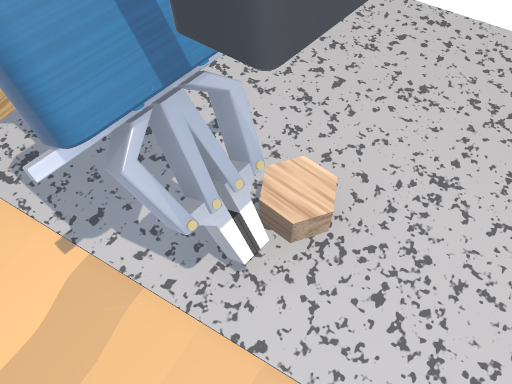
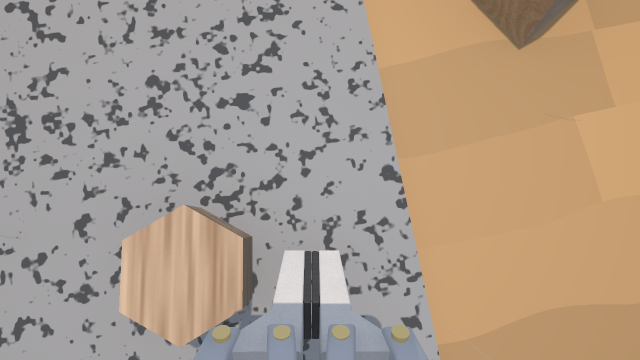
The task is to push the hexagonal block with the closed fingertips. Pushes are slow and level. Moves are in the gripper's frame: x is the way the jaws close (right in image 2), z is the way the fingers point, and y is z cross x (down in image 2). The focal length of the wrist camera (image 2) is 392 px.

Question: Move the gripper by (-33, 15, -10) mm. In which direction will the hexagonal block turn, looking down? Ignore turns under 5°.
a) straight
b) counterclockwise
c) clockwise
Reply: c

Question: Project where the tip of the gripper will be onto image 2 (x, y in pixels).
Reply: (214, 320)

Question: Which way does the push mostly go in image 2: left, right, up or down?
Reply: left
